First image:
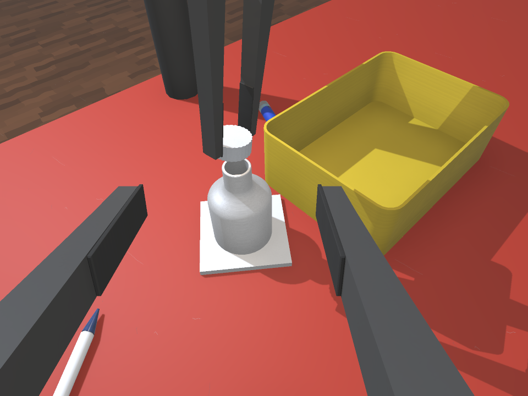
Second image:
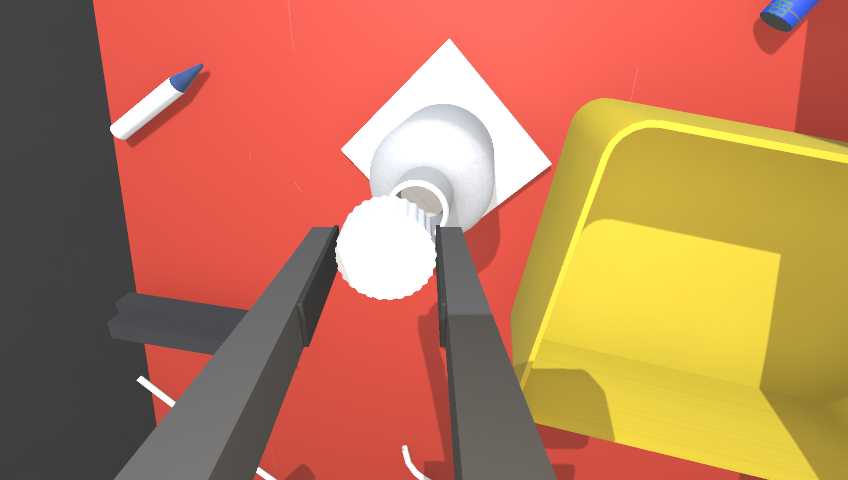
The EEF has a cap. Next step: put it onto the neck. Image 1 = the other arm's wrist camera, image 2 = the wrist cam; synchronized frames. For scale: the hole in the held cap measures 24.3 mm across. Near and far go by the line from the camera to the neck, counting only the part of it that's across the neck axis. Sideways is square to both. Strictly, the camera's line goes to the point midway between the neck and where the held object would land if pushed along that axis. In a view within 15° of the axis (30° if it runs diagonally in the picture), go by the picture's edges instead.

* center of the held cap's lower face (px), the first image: [231, 149]
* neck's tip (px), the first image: [236, 166]
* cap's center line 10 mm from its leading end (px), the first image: [231, 138]
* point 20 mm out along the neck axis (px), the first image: [234, 147]
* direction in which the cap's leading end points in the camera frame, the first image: [-0.09, 0.73, 0.67]
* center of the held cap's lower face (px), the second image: [388, 239]
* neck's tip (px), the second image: [416, 211]
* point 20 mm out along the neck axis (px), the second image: [406, 233]
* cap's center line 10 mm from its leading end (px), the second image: [386, 254]
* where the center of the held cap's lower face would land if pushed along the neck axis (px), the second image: [402, 214]
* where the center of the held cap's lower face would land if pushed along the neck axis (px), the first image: [233, 171]

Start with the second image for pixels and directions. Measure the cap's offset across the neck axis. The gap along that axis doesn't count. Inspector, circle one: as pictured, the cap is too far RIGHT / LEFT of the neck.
Left

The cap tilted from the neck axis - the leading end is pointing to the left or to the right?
left

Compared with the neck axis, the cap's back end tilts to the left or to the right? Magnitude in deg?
right, 8.3 deg

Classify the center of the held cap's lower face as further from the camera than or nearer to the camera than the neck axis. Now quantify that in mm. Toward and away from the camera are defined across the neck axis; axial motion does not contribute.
further, 3.6 mm

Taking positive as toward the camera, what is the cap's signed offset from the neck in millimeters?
-3.6 mm
